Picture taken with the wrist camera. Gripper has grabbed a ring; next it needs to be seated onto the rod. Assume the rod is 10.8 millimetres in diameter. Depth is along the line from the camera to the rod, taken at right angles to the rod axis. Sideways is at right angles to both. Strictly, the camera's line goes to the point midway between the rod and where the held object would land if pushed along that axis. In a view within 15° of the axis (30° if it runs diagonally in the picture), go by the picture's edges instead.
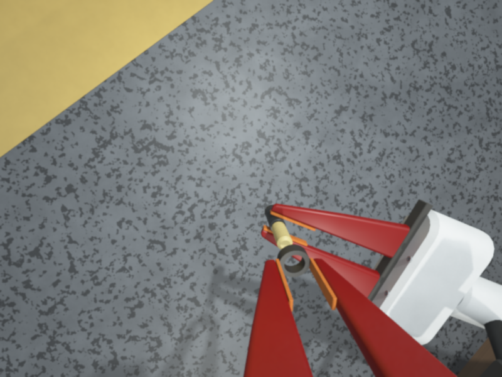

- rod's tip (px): (285, 244)
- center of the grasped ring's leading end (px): (291, 257)
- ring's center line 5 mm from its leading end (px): (293, 261)
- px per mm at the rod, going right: 1.5
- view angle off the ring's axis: 37°
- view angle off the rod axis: 31°
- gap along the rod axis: 15 mm
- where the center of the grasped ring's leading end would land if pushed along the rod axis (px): (286, 245)
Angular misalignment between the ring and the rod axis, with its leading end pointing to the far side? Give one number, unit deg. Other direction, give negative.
-3
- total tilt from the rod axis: 3°
